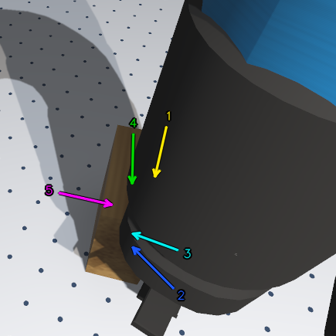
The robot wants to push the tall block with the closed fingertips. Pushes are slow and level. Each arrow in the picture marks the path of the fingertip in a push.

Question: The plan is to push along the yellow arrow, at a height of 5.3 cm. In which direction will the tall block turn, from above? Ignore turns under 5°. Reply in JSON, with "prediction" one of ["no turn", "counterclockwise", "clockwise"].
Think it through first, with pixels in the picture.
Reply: The push goes from (166, 127) to (155, 176).
In the picture, it goes mostly down.
The center of mass is at (127, 208). Projected to the push's height, it's at (132, 197).
The push's line passes right of the center of mass.
Pushing down, right of the center of mass, turns it clockwise.
Answer: {"prediction": "clockwise"}
